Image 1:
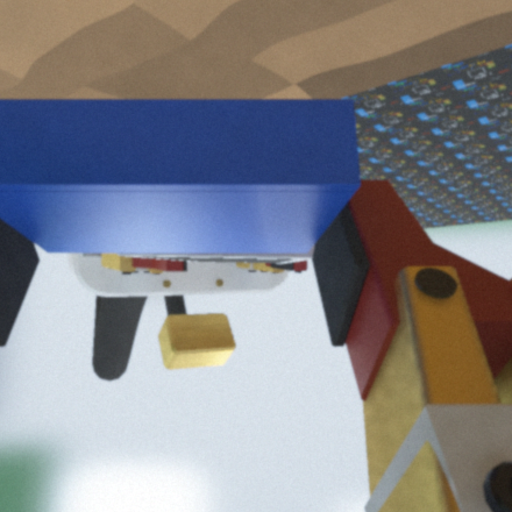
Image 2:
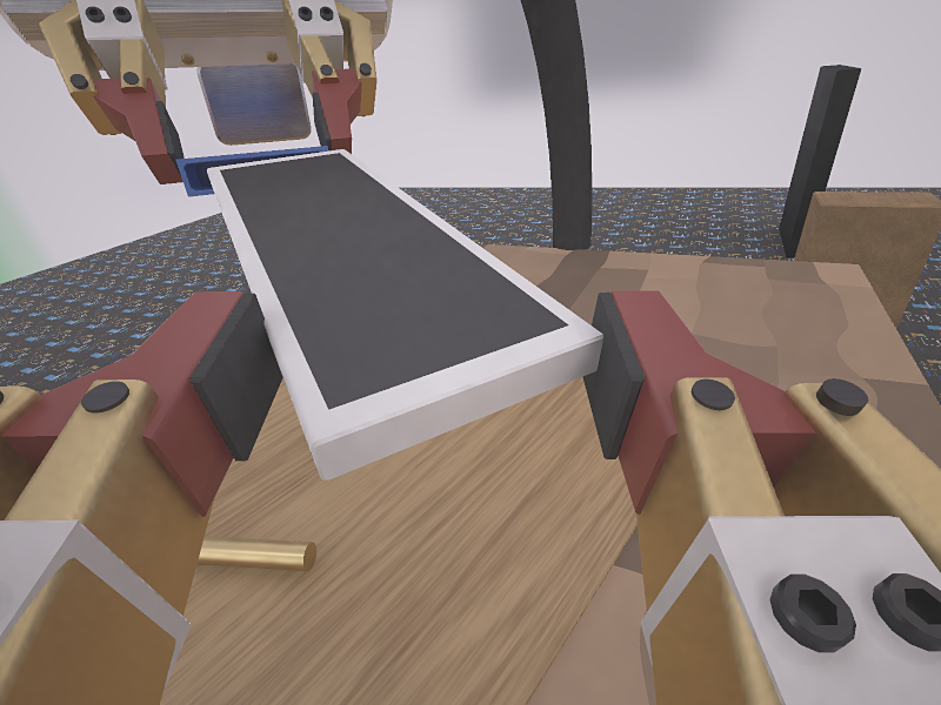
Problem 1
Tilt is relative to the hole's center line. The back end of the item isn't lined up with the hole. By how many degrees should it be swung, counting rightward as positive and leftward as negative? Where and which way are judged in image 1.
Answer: -7°

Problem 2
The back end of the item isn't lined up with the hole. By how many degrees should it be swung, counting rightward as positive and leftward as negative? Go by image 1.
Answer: -7°

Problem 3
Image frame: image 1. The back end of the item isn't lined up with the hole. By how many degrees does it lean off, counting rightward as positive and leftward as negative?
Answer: +7°

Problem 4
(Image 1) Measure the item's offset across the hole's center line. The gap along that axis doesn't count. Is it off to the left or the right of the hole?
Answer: right

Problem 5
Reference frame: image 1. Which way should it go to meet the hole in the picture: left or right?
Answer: Left

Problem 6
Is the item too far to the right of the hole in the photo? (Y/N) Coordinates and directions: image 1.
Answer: Y

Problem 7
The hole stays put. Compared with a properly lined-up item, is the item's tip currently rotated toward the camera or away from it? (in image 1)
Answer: The tip is rotated 12° toward the camera.

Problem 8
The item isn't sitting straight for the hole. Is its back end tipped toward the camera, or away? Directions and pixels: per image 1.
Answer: Away

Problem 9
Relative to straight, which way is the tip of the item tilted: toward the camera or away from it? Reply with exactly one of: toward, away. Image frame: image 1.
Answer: toward
